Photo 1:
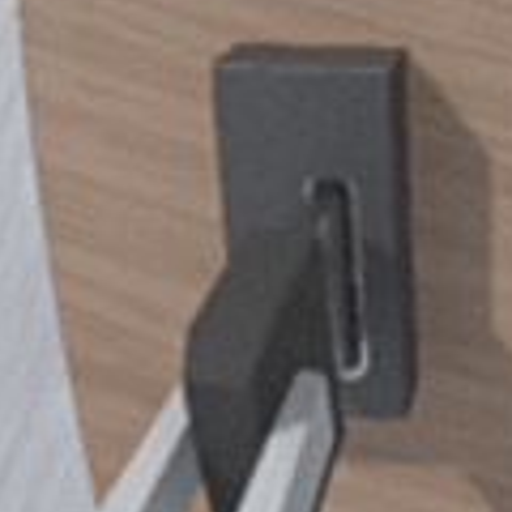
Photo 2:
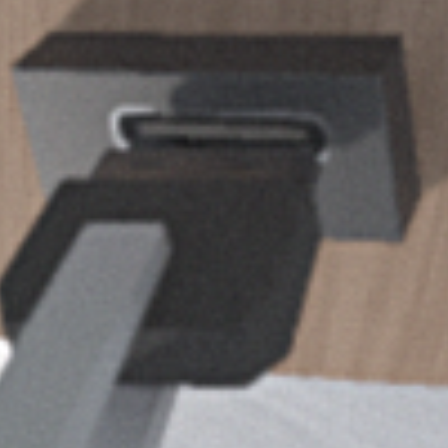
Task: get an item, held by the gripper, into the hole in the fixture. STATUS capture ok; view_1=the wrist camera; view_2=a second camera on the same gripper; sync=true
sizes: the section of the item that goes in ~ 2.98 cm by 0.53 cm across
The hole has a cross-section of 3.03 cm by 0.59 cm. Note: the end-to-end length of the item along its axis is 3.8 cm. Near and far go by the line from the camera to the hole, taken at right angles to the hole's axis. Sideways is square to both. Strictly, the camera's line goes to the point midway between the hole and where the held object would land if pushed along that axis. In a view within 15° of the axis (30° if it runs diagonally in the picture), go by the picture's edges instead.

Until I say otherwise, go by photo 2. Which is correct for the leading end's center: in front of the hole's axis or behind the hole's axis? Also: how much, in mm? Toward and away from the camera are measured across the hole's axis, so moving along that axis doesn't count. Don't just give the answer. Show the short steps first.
Photo 2: leading end at (209, 163), hole at (218, 134)
Photo 1: leading end at (317, 293), hole at (336, 279)
Let g be the gap along the axis, d the offset away from photo 2's camera, and s the offset to the right in photo 2
s ≈ 1.2 mm
In photo 2 it looks 3.8 mm out along the axis: 0.6 g + 0.8 d = 3.8
In photo 1 it looks -1.5 mm across the axis (right is positive): -0.98 d - 0.22 s = -1.5
Solving: g = 4.7 mm, d = 1.3 mm
=> behind, 1.3 mm
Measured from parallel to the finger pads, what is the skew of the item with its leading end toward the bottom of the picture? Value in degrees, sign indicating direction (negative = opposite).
0
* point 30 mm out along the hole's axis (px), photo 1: (283, 387)
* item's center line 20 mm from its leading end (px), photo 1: (278, 380)
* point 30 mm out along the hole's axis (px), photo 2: (126, 263)
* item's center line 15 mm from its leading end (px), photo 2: (179, 229)
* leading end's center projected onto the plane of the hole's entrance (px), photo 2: (221, 146)
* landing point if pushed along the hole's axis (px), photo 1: (324, 279)
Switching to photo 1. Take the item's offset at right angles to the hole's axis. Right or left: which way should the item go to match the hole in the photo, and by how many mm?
Right, 1.5 mm
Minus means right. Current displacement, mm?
1.5 mm
